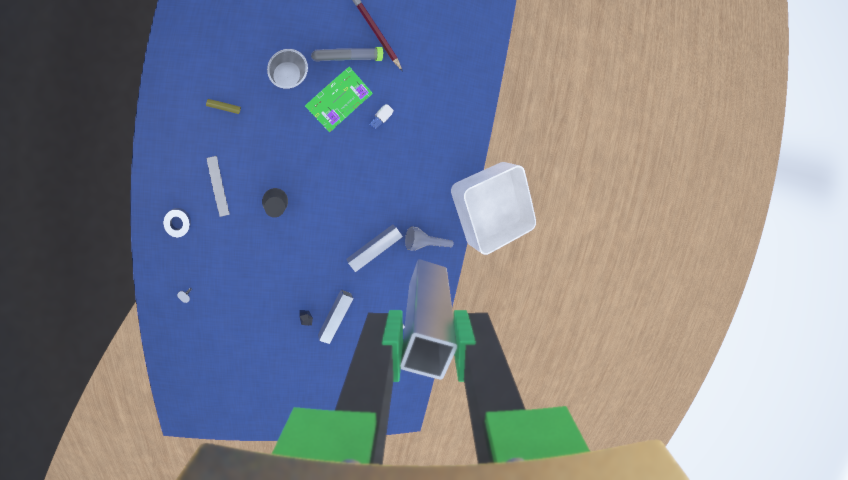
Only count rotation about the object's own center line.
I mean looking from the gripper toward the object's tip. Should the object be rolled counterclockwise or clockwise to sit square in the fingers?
Counterclockwise
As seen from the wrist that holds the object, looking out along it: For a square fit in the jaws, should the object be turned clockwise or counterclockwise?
Counterclockwise
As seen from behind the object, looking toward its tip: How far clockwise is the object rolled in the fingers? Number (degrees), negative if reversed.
18
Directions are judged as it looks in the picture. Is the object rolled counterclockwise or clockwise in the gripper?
Clockwise
